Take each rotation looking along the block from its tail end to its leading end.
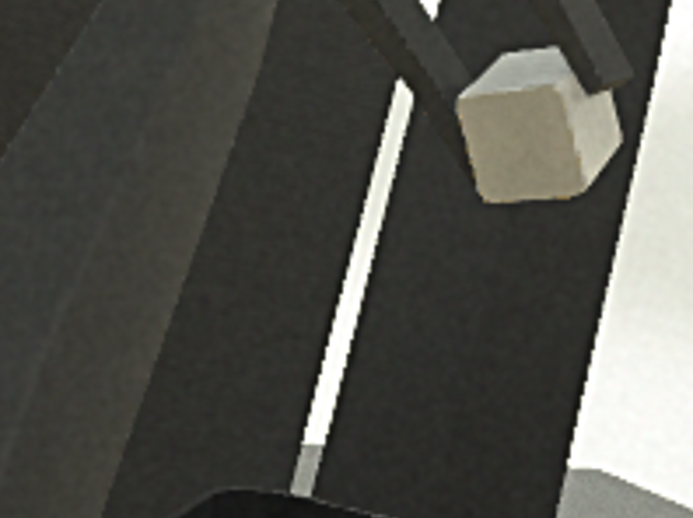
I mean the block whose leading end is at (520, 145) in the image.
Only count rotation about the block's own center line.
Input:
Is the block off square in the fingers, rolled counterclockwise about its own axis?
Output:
Yes
